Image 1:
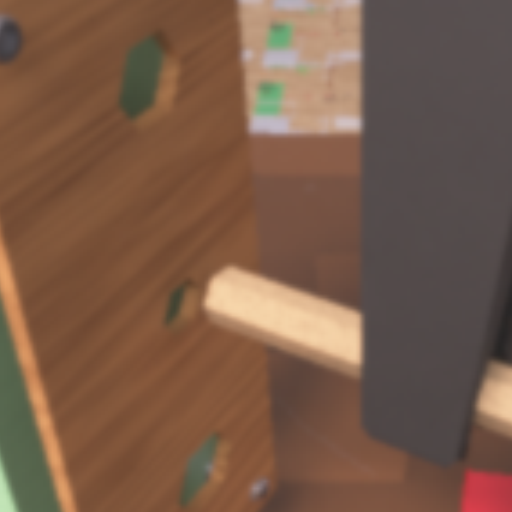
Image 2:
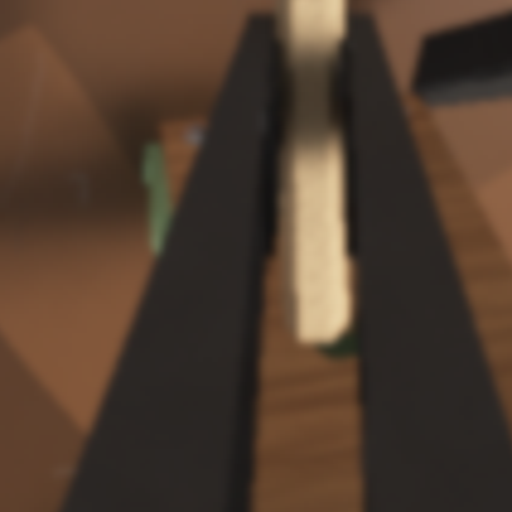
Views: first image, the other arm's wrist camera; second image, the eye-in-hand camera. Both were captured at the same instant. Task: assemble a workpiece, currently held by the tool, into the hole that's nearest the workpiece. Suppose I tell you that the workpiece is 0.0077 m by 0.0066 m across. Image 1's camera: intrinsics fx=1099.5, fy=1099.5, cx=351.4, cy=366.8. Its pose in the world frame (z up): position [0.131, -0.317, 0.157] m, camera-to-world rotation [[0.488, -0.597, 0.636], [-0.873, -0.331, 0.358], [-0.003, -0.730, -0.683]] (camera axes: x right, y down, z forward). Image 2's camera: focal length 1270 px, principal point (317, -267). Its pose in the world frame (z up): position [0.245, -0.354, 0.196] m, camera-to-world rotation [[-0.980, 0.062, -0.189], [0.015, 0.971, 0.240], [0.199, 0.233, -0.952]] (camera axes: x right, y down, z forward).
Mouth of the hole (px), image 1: (182, 307)
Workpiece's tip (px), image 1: (220, 294)
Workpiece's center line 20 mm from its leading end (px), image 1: (353, 343)
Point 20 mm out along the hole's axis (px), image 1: (312, 357)
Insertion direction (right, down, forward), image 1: [-0.87, -0.33, 0.36]
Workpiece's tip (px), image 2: (315, 322)
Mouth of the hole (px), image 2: (341, 338)
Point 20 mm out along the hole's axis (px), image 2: (339, 196)
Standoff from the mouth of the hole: 3.9 mm
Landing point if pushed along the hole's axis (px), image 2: (315, 349)
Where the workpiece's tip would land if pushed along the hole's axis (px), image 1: (196, 285)
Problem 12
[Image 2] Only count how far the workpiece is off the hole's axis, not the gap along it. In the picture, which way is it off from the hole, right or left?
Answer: left
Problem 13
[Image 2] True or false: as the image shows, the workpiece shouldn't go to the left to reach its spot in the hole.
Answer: True
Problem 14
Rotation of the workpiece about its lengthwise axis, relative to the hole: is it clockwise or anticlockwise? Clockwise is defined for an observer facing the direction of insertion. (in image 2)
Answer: Clockwise
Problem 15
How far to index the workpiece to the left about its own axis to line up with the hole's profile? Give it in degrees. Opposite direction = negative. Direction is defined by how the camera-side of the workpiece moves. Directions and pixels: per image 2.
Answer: -12
